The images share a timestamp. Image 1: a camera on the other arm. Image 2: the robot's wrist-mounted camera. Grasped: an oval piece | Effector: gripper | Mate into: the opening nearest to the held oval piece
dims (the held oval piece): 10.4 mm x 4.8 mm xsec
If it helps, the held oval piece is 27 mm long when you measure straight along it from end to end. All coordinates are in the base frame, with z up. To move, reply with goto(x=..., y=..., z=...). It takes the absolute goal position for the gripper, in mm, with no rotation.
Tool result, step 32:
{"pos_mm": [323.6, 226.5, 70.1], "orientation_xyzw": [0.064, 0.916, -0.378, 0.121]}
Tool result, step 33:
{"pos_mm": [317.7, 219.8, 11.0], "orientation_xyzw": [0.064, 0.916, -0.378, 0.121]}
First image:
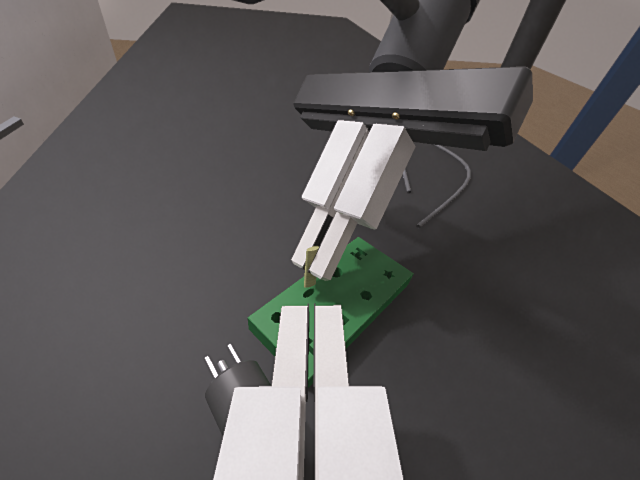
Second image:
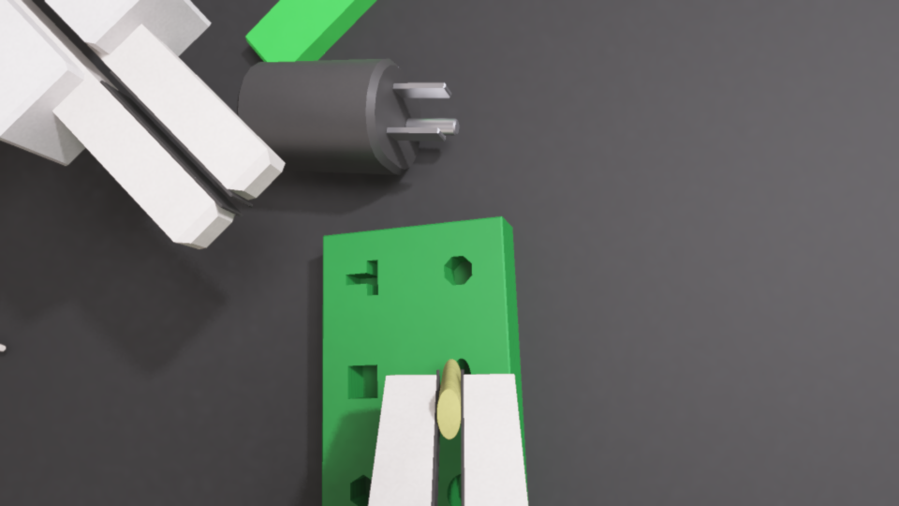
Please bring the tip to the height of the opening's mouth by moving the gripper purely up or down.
goto(x=317.7, y=219.8, z=1.7)
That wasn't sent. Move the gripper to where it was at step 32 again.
goto(x=323.6, y=226.5, z=70.1)
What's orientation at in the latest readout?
[0.064, 0.916, -0.378, 0.121]
